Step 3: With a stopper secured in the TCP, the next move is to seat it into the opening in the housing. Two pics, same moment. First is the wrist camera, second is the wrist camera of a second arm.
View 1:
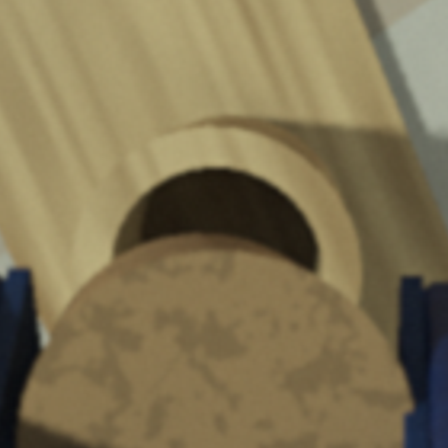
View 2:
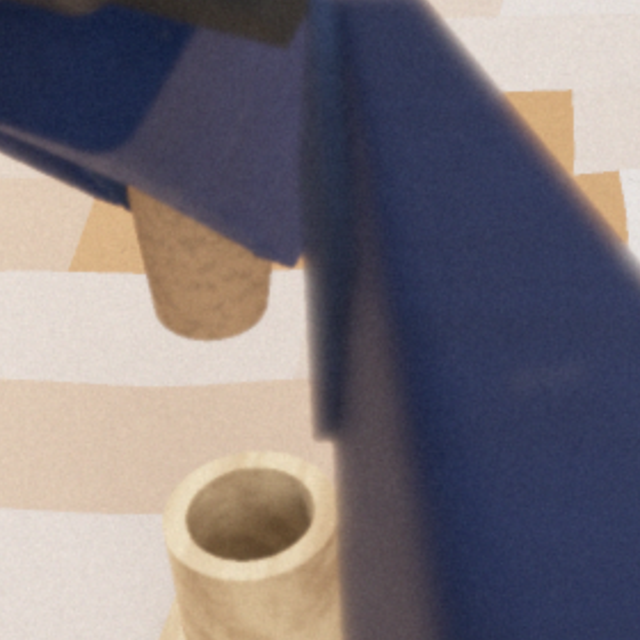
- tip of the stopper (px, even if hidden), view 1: (191, 352)
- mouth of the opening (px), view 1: (217, 274)
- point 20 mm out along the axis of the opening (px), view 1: (208, 298)
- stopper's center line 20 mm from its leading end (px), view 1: (204, 396)
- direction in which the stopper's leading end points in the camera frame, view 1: [-0.18, -0.23, 0.96]
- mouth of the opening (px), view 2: (250, 513)
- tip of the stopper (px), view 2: (210, 302)
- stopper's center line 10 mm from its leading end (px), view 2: (207, 250)
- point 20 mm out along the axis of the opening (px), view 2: (236, 423)
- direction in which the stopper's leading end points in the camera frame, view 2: [0.01, 0.78, 0.62]
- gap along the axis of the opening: 45 mm
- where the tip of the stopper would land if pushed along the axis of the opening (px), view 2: (245, 516)
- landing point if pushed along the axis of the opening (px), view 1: (215, 284)
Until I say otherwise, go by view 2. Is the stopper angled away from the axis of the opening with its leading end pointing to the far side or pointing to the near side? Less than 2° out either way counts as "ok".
far side
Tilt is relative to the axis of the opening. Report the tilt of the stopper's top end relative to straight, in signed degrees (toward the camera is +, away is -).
+3.7°
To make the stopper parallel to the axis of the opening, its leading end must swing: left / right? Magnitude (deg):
4.2° right
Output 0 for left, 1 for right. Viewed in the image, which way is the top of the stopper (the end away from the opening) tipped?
1
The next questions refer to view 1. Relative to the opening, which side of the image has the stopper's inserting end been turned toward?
Left
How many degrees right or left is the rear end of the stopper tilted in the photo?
5.6° right.
